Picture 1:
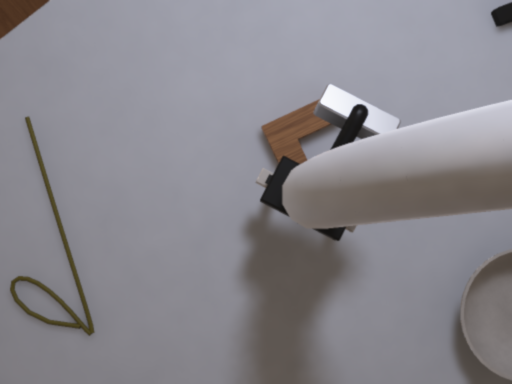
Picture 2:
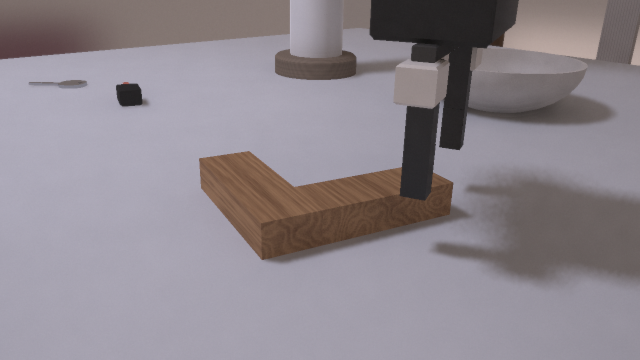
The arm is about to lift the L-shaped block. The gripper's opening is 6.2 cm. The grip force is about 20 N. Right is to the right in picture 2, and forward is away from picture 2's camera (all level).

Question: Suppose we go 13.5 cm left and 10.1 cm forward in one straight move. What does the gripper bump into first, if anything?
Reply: Nothing
